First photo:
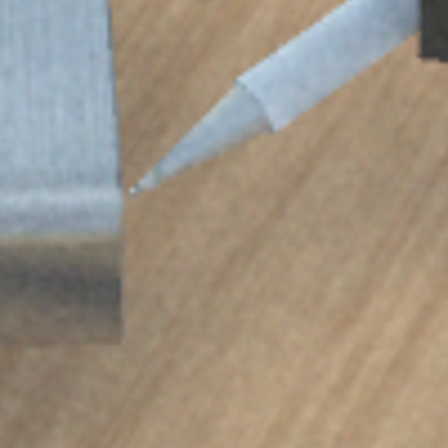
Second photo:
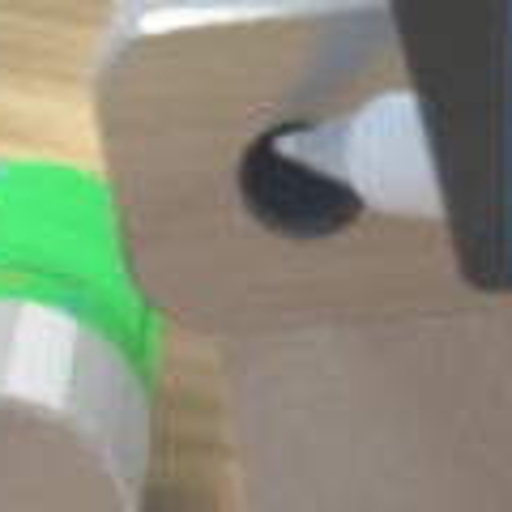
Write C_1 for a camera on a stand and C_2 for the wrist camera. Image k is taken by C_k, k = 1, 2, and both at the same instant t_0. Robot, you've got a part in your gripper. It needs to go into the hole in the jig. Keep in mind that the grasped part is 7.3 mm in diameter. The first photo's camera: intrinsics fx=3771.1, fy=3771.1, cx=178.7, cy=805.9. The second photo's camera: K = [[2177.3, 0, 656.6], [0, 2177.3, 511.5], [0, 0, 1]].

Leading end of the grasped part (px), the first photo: [131, 194]
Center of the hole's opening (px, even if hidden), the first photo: [120, 211]
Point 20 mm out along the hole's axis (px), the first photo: [297, 205]
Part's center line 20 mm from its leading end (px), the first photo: [273, 93]
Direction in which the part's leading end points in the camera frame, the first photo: [-0.80, 0.59, -0.15]
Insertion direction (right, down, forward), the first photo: [-1.00, 0.04, -0.04]
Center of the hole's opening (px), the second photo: [303, 182]
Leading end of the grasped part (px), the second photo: [279, 144]
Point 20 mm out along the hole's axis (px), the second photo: [295, 317]
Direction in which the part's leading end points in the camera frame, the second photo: [-0.57, -0.17, 0.80]
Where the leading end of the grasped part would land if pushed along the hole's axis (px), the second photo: [279, 137]
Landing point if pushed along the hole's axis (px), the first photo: [120, 194]
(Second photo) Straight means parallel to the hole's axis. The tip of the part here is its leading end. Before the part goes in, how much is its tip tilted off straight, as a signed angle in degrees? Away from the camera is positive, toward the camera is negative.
+24.2°
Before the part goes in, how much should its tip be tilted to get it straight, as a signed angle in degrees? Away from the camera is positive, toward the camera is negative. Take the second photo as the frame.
-24.2°
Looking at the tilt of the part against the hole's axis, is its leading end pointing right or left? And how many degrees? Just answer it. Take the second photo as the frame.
25.6° left
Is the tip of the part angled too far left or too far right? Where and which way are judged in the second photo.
Too far left
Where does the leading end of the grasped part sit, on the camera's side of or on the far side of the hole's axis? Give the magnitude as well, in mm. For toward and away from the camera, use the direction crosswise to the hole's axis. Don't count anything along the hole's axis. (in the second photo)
3 mm to the camera's side
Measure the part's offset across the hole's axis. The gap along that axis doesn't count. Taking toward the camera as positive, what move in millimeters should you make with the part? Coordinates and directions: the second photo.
-3 mm
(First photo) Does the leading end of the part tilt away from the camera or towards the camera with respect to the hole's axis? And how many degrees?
14.1° towards
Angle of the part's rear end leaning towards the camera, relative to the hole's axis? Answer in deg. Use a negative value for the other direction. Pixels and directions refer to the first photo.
-14.1
